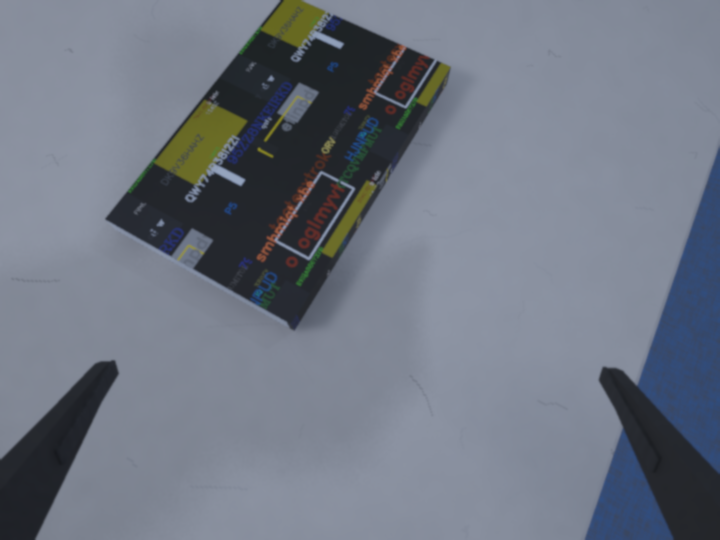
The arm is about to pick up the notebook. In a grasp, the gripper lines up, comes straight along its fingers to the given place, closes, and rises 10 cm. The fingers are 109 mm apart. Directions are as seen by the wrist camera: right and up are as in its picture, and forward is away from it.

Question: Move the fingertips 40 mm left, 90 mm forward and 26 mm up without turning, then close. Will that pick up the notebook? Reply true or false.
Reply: false

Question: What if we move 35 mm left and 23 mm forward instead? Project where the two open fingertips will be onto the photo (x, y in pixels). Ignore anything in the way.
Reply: (28, 350) and (432, 356)

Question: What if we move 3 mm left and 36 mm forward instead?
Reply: (163, 343) and (532, 348)

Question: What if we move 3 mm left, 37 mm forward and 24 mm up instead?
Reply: (166, 261) and (534, 266)
